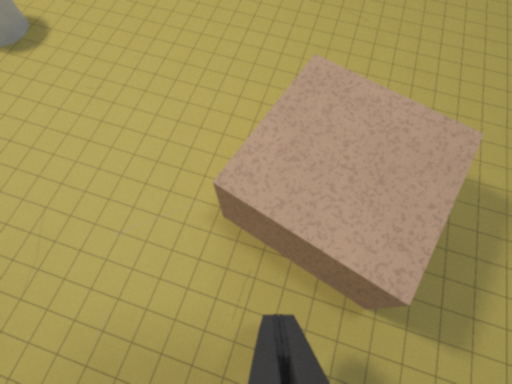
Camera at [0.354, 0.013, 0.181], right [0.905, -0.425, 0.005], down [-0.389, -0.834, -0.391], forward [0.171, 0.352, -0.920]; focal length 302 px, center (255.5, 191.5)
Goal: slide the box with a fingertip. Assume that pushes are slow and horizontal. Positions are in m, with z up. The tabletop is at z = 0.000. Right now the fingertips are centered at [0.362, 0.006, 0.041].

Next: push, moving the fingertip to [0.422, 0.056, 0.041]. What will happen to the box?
It slides along with almost no turn.

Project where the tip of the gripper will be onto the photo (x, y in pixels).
[337, 176]

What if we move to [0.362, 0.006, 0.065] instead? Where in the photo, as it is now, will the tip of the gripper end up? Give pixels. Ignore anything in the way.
[282, 329]
